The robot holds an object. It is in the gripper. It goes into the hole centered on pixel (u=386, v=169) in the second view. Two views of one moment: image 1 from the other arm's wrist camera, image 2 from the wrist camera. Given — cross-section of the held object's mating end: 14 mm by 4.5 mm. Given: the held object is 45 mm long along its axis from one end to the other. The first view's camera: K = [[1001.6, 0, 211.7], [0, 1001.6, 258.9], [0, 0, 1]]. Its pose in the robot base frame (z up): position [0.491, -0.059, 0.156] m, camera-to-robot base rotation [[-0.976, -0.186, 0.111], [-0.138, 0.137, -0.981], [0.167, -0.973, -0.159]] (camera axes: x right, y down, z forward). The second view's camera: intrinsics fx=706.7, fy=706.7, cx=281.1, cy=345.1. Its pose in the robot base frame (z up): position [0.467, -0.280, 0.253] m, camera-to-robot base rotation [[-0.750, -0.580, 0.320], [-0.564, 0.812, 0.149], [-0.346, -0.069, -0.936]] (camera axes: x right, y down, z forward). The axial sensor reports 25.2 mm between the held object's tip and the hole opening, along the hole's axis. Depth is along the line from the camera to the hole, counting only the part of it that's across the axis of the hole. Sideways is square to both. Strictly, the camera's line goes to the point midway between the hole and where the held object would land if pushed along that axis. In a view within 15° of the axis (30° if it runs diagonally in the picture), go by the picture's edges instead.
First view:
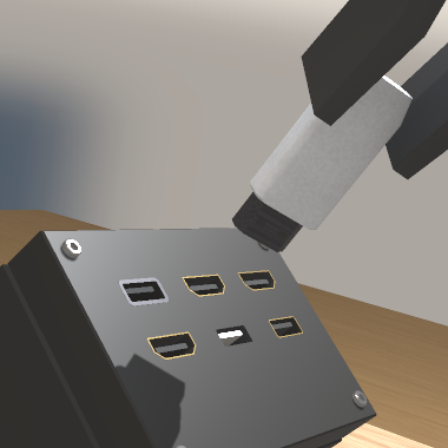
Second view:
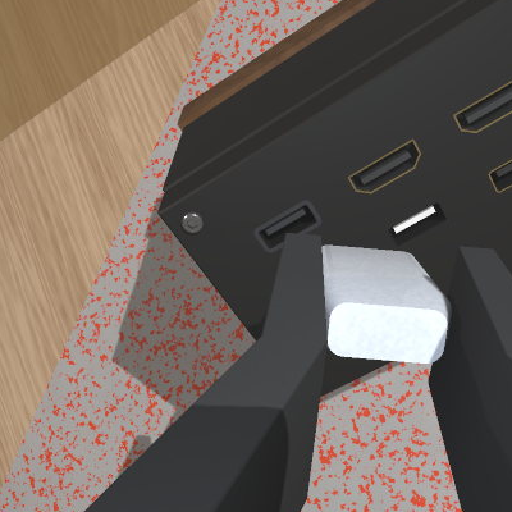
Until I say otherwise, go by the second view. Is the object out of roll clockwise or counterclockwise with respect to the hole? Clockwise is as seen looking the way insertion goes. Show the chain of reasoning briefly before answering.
Across its tip, its midline runs from (321, 259) to (396, 265)
Matched to the hole, that would run from (326, 281) to (392, 242)
So it's rolled about 36° clockwise
Final answer: Clockwise
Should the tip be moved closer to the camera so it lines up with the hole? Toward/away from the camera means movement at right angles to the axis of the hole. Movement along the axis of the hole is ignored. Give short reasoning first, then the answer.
The second view: tip at (358, 262), hole at (386, 169)
The first view: tip at (257, 238), hole at (205, 285)
Let g be the gap along the axis, d the offset away from the second view's camera, and s the offset to the right in the second view
s ≈ -10.3 mm
In the second view it looks 13.4 mm out along the axis: 0.36 g + 0.93 d + 0.09 s = 13.4
In the first view it looks 15.7 mm out along the axis: 0.86 g - 0.27 d + 0.44 s = 15.7
Solving: g = 25.3 mm, d = 5.6 mm
Final answer: Yes
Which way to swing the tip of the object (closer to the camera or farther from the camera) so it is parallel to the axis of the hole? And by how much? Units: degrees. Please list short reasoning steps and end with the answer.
Tip at (358, 262)
30 mm back along its center line: (375, 303)
If it were straight, that would be at (379, 352)
The difference has a component of 44.6 px closer to the camera
At about 5.71 px/mm, that's 44.6 / 5.71 = 7.8 mm
Its tail end leans asin(7.8 / 30) = 15° that way, so its tip points farther from the camera
Final answer: 15° closer
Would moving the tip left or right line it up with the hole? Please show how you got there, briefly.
Tip at (358, 262), hole at (386, 169)
Gap along the axis ≈ 25.2 mm
Pushed straight in, it lands at (346, 209)
Its miss has a component of 49.6 px left
Scale that way ≈ 4.8 px/mm
Offset = 49.6 / 4.8 = 10.3 mm
Final answer: Right
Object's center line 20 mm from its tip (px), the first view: (312, 169)
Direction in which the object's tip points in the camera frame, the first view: [-0.58, 0.75, 0.31]
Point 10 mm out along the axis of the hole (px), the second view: (393, 187)
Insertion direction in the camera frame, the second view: [-0.01, -0.55, 0.84]
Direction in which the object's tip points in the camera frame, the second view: [0.03, -0.31, 0.95]
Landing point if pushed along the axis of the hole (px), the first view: (184, 299)
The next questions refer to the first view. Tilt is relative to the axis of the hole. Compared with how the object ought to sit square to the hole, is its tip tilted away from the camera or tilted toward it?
Toward it
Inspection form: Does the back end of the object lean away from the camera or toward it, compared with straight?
The back end leans 11° away from the camera.
